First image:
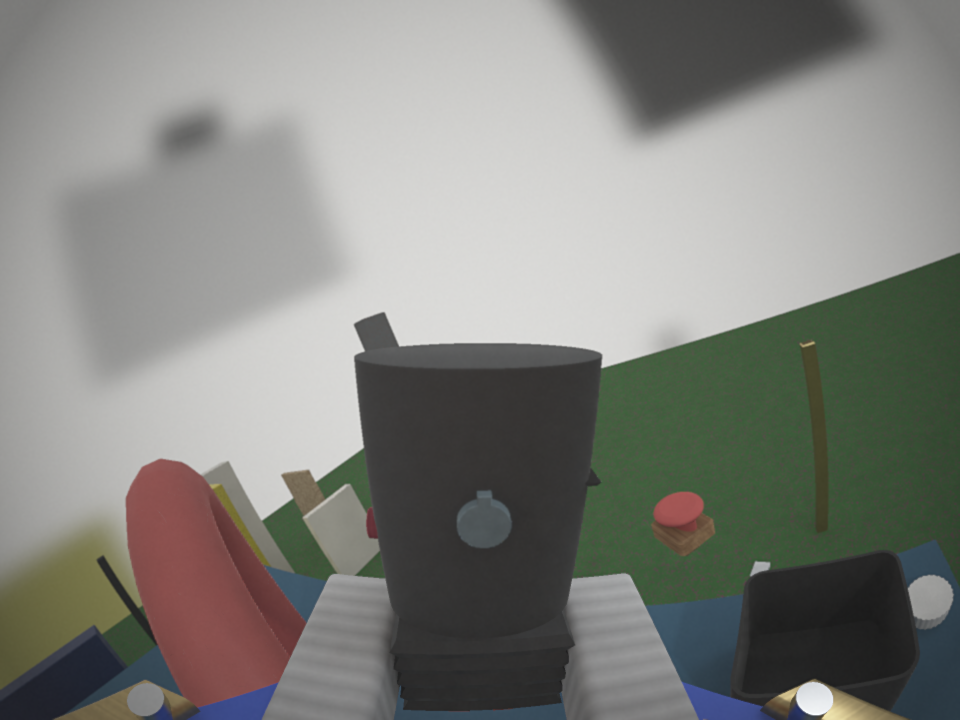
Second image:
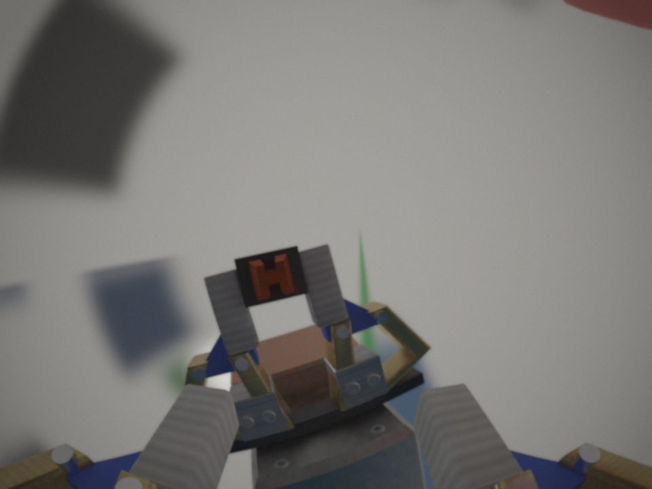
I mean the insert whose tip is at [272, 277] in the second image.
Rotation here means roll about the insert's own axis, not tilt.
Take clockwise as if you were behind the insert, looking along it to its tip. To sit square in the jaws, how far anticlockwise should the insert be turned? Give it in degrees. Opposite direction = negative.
-3
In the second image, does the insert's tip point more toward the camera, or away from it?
toward
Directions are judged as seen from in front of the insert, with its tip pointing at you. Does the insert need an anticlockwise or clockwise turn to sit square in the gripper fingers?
anticlockwise
